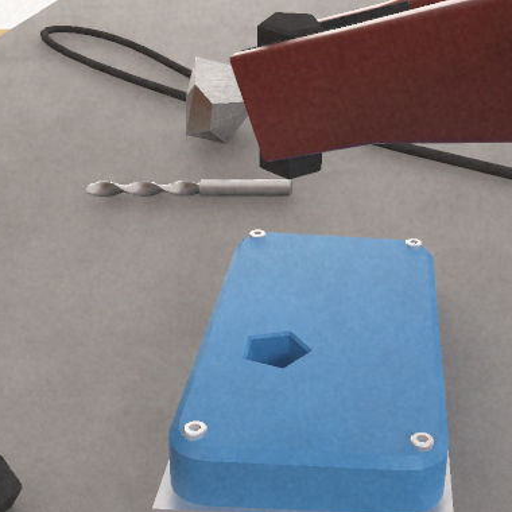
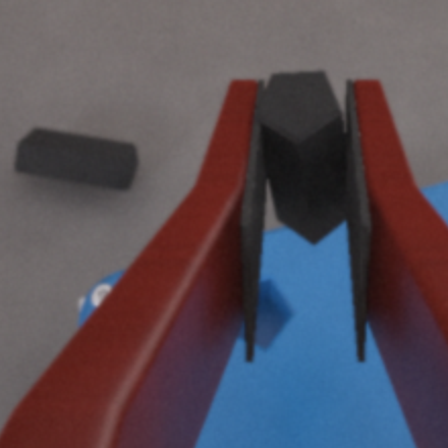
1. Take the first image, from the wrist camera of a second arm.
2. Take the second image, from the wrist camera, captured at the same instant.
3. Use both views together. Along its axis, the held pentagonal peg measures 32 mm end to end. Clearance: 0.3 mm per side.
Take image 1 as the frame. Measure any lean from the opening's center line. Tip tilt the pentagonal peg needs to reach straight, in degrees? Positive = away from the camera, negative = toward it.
-7°
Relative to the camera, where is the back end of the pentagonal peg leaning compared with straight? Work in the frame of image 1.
Toward the camera
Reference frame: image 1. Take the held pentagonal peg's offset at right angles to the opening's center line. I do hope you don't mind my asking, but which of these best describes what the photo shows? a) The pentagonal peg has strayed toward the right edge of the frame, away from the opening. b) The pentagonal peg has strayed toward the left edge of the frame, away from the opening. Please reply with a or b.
a
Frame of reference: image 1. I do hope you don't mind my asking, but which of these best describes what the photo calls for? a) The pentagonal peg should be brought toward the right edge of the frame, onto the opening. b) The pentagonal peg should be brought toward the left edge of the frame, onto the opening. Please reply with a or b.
b
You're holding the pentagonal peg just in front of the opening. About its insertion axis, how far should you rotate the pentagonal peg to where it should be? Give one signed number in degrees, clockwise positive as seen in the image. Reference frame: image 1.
-16°
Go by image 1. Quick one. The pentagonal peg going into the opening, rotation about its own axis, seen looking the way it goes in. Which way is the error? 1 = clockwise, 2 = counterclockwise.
1
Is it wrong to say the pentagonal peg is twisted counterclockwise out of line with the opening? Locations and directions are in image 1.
Yes
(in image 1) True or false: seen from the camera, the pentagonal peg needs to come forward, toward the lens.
True
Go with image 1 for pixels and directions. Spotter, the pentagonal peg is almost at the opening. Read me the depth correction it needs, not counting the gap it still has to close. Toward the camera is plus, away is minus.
+10.1 mm
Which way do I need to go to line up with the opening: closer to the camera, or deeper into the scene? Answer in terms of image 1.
Closer to the camera.
